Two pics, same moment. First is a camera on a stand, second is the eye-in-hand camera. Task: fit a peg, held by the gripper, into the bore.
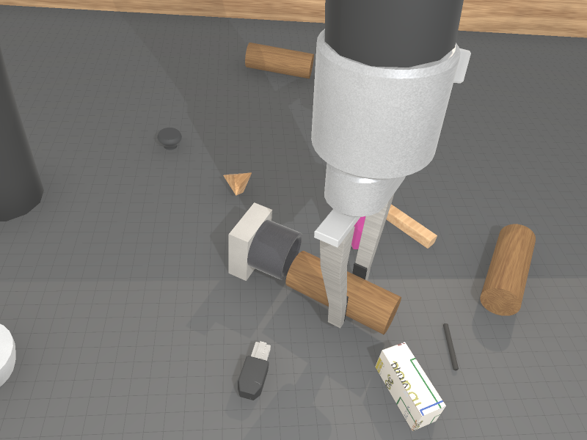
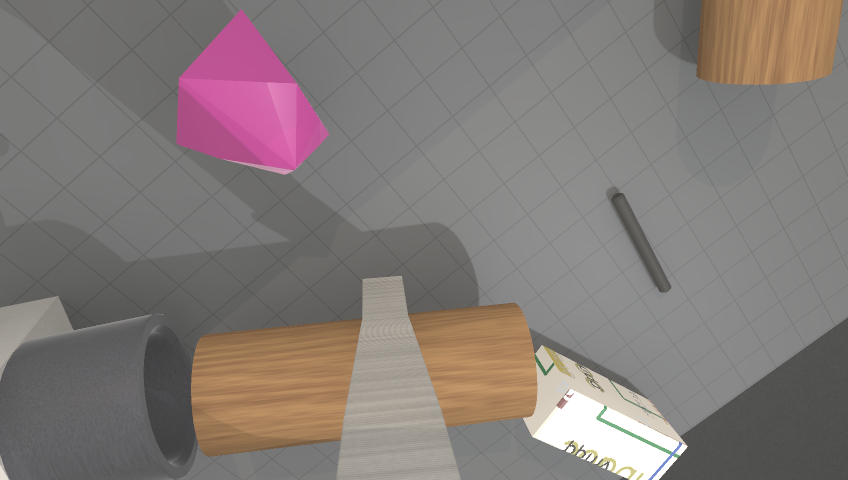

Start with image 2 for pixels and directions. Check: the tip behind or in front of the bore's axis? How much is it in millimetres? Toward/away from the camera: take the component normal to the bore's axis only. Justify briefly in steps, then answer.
Image 2: tip at (208, 394), bore at (172, 393)
Image 1: tip at (295, 268), bore at (292, 256)
Let g be the gap along the axis, d the offset away from image 2's camera, and s the offset downward in image 2
s ≈ 2.1 mm
In image 2 it looks 8.7 mm out along the axis: 0.95 g + 0.32 d = 8.7
In image 1 it looks 7.6 mm across the axis (down is positive): 0.96 d + 0.29 s = 7.6
Solving: g = 6.7 mm, d = 7.3 mm
So: behind, 7.3 mm

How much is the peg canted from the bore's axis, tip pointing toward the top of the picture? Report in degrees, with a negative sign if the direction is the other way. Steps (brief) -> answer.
Tip at (208, 394)
50 mm back along its center line: (393, 373)
If it were straight, that would be at (390, 353)
The difference has a component of 19.7 px toward the bottom of the picture
At about 3.66 px/mm, that's 19.7 / 3.66 = 5.4 mm
Its tail end leans asin(5.4 / 50) = 6° that way, so its tip points toward the top of the picture
So: +6
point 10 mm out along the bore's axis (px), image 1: (303, 261)
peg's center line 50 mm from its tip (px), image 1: (350, 295)
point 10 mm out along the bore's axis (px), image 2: (211, 385)
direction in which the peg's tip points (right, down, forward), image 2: [-0.99, 0.09, -0.11]
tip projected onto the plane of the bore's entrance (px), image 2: (182, 399)
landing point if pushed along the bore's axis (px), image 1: (288, 265)
